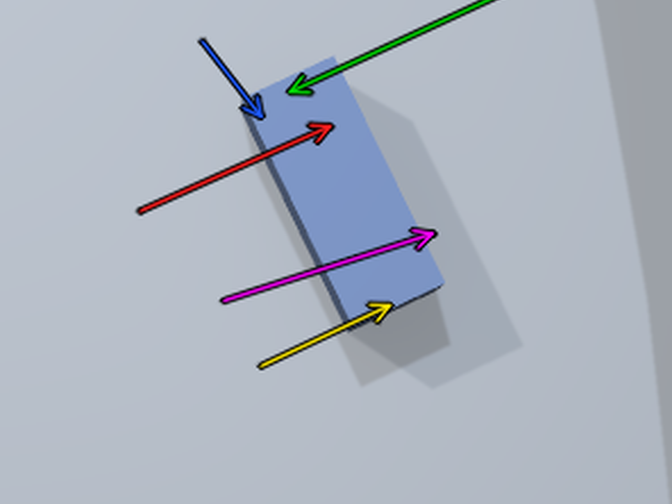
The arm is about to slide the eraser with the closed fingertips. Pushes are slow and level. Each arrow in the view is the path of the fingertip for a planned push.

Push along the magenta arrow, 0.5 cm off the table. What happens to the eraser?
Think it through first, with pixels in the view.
The push goes from (223, 300) to (432, 233).
In the view, it goes mostly right.
The center of mass is at (340, 196).
The push's line passes below the center of mass.
Pushing right, below the center of mass, turns it counterclockwise.
Answer: It slides, and turns counterclockwise by about 55° (seen from above).
